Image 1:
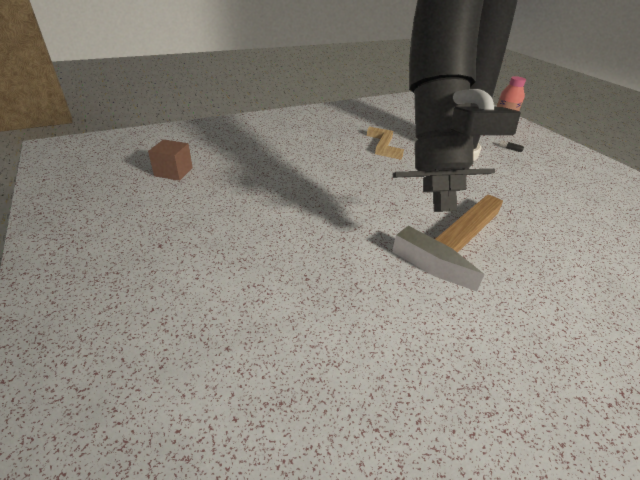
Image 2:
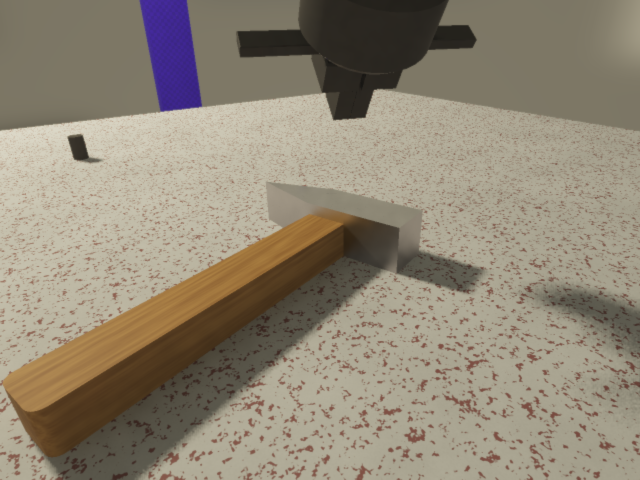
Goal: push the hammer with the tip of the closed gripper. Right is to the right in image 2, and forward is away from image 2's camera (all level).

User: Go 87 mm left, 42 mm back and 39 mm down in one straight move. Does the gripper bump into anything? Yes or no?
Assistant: No
